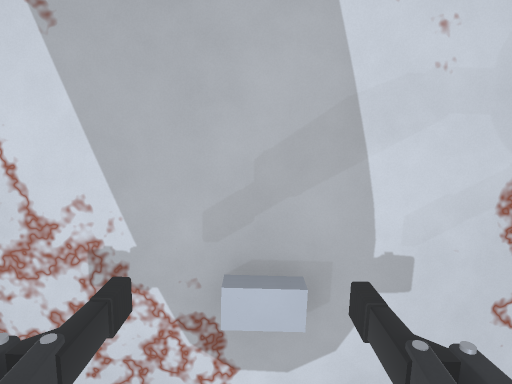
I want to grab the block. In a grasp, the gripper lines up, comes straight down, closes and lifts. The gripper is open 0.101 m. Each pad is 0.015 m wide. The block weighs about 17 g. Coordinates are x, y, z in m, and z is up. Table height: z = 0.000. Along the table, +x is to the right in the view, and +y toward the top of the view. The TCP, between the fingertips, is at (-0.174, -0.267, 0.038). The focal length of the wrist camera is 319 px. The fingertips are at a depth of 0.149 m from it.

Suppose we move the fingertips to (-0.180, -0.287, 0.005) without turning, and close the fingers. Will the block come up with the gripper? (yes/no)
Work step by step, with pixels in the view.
Open fingertips: (146, 299) and (322, 302)
Their height above the table: 0.005 m
Way in: clear.
The fingers overlap it by 0.012 m from their tips.
Width at the pads: 0.045 m
Once gripped, the pads press on it head-on.
Weight: about 17 g
Center of mass: (263, 302), 0.001 m horizontally from the middle of where it's gripped
The pads can hold that.
Answer: yes

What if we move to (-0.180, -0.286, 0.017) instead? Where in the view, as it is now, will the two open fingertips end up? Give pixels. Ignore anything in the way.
(137, 309) and (325, 312)
